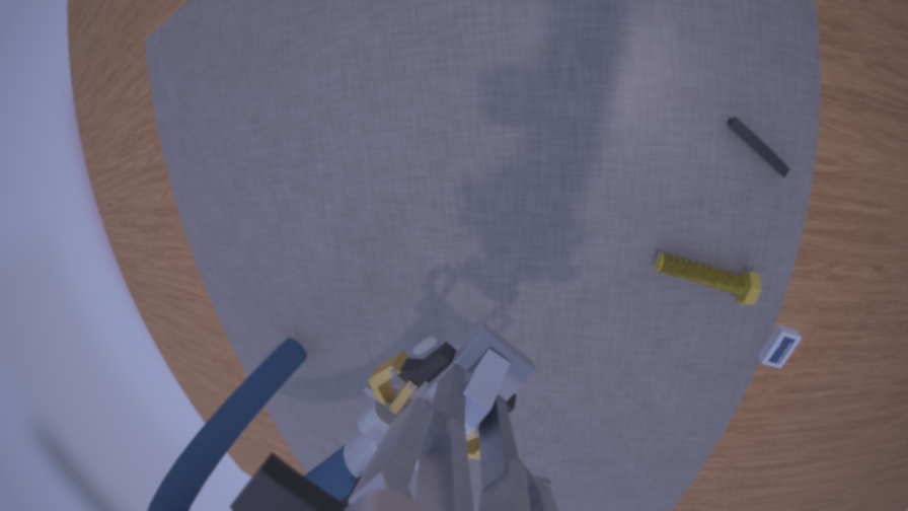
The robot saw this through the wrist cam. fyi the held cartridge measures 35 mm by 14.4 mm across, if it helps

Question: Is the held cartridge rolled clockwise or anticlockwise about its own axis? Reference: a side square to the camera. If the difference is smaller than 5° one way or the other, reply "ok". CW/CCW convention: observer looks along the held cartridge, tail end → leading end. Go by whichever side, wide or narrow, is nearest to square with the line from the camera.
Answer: clockwise
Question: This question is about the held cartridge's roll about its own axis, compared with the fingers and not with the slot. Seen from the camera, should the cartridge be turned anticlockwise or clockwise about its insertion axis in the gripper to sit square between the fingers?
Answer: Clockwise
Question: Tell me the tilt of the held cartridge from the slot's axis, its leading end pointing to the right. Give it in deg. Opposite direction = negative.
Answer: 16
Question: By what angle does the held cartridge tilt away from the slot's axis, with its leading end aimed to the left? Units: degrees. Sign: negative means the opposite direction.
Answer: -16
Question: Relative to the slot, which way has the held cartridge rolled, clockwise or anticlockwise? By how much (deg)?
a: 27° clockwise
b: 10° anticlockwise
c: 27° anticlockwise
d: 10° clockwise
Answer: b
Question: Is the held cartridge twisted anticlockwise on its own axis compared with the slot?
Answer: yes
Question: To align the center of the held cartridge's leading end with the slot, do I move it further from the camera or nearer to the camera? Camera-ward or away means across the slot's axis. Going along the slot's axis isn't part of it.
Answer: further
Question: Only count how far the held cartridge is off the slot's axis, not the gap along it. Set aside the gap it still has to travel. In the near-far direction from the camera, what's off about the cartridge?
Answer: It's too near the camera.
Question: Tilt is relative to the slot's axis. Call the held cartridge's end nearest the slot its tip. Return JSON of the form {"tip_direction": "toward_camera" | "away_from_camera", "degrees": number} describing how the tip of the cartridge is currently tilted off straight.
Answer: {"tip_direction": "toward_camera", "degrees": 2}
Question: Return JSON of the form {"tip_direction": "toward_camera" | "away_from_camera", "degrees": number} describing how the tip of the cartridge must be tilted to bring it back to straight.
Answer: {"tip_direction": "away_from_camera", "degrees": 2}
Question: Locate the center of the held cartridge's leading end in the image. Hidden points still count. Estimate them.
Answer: (484, 376)
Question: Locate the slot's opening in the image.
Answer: (480, 375)
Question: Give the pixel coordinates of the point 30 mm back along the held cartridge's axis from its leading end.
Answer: (469, 404)
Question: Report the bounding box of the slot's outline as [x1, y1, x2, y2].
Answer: [450, 345, 511, 403]
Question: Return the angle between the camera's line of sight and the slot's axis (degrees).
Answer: 26°
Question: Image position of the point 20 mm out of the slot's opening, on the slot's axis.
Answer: (481, 391)
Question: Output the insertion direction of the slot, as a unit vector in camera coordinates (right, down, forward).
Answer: [0.05, -0.13, 0.99]
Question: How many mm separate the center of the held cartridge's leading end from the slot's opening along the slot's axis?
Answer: 10.3 mm
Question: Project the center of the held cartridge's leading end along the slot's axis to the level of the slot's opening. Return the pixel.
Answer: (484, 369)
